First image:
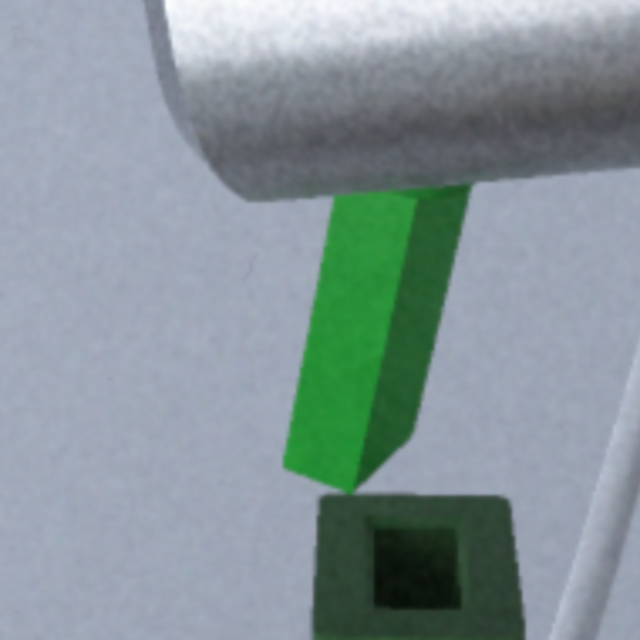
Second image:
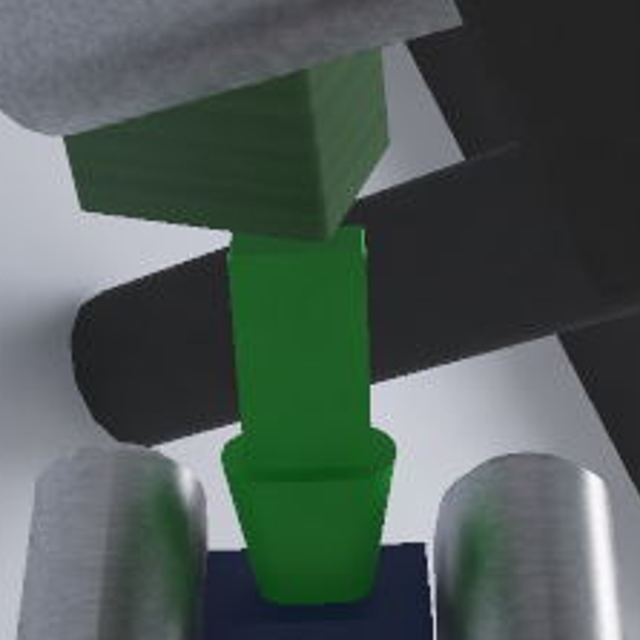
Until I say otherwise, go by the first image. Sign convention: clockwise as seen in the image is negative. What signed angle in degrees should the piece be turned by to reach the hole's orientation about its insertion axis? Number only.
22
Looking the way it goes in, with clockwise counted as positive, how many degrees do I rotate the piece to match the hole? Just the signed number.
-22
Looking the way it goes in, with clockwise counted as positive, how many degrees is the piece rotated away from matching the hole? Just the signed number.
+22
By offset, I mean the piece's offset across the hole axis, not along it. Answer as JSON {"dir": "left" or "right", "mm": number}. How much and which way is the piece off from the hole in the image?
{"dir": "left", "mm": 3.4}
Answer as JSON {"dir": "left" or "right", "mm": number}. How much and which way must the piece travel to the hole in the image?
{"dir": "right", "mm": 3.4}
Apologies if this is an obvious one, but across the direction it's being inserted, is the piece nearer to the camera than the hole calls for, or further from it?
nearer
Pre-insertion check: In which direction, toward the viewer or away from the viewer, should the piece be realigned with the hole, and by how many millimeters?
Away from the viewer, 1.3 mm
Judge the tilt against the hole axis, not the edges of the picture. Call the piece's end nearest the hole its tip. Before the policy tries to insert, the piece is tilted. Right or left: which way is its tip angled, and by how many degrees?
Left, 11 degrees
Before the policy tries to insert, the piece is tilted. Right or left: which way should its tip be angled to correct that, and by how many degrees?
Right, 11 degrees
